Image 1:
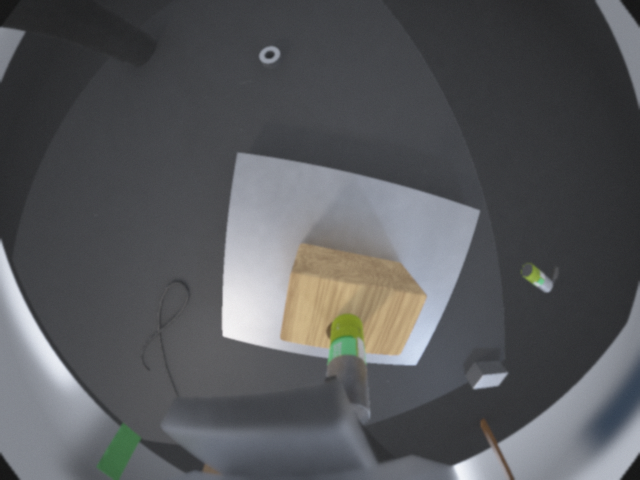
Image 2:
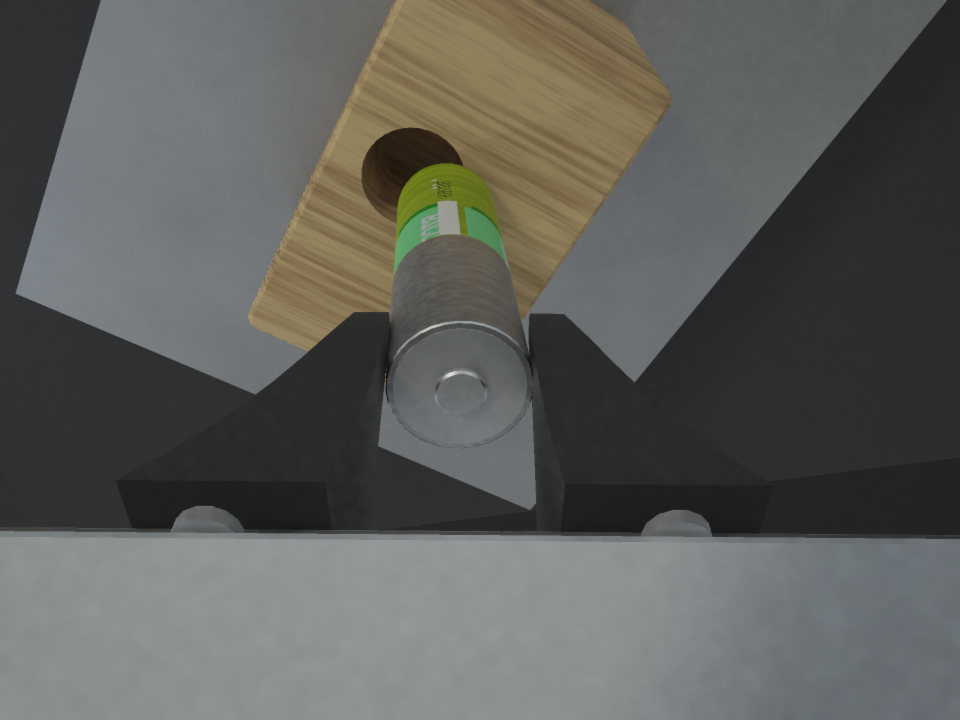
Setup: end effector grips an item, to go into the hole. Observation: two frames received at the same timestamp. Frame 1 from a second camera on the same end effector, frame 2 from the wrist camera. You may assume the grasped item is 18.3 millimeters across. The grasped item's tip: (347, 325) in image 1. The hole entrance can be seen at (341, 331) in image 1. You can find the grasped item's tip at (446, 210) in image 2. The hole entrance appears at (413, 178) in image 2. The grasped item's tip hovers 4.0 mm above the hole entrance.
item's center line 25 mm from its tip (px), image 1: (347, 353)
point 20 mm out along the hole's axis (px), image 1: (344, 353)
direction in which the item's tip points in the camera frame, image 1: [0.10, -0.24, 0.97]
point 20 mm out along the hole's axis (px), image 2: (405, 222)
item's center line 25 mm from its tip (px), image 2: (450, 261)
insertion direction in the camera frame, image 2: [0.00, -0.56, 0.83]
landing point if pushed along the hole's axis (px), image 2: (446, 201)
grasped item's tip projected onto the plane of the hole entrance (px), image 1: (346, 322)

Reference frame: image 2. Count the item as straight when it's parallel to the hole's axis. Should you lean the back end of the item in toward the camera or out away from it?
away

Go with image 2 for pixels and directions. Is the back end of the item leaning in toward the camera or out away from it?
toward

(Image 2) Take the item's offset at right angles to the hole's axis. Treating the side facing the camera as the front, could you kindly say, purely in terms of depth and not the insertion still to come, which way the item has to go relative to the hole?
Toward the front

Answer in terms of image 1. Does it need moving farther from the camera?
Yes.

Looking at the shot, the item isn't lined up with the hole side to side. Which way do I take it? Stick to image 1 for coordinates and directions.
Left

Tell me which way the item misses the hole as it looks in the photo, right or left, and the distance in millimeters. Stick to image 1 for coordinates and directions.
Right, 3.6 millimeters
